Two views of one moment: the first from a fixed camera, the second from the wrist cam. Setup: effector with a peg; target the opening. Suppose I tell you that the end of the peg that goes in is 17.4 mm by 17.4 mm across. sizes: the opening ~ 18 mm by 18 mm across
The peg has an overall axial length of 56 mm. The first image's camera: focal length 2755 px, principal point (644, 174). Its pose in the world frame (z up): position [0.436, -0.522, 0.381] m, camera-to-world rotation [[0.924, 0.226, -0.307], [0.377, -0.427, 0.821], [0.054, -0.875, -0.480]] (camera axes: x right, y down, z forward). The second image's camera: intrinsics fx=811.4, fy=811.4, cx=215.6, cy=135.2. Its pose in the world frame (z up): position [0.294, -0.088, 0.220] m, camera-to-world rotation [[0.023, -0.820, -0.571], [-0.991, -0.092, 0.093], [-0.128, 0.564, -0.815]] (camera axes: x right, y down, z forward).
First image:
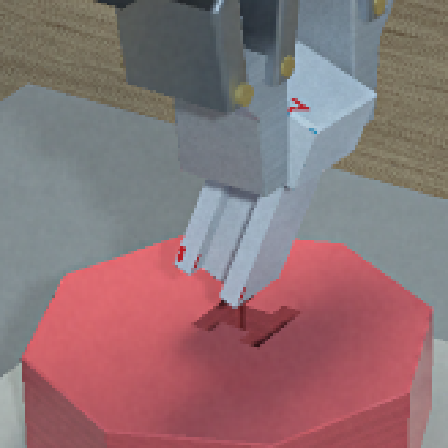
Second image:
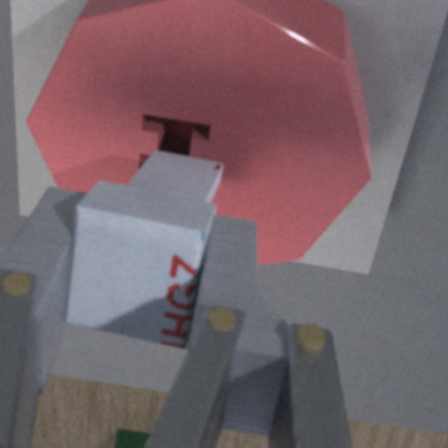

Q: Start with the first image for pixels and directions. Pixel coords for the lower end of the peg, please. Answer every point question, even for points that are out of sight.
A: (225, 274)
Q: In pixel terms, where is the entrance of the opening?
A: (246, 318)
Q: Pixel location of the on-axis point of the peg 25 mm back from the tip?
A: (259, 189)
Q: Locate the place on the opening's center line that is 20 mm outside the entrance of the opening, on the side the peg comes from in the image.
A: (245, 242)
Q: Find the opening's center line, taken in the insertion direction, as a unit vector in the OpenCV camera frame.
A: [-0.05, 0.88, 0.48]
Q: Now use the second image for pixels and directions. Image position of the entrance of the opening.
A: (173, 147)
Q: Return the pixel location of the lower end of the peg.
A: (184, 188)
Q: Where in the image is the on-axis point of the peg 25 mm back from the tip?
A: (164, 222)
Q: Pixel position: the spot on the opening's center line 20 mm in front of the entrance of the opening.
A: (159, 194)
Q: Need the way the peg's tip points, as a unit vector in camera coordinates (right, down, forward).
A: [0.15, -0.25, 0.96]
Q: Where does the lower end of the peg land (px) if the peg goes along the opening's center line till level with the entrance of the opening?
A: (193, 156)
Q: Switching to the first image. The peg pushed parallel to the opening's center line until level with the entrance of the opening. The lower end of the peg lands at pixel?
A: (226, 326)
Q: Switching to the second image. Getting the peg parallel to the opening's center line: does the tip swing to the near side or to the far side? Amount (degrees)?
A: 19° to the near side
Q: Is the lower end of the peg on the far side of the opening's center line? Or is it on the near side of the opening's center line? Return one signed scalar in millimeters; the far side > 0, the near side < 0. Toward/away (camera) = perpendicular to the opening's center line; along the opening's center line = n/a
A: 1
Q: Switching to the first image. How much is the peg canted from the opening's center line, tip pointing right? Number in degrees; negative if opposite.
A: -18
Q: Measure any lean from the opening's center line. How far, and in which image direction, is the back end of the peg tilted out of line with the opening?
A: 18° to the right
